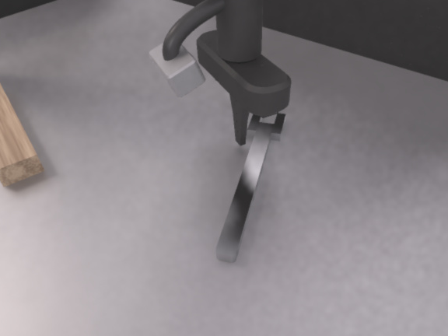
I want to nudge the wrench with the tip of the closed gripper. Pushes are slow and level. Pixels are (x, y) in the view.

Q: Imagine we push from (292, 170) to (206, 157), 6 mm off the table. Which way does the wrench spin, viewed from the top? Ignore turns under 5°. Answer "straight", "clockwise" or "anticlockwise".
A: anticlockwise
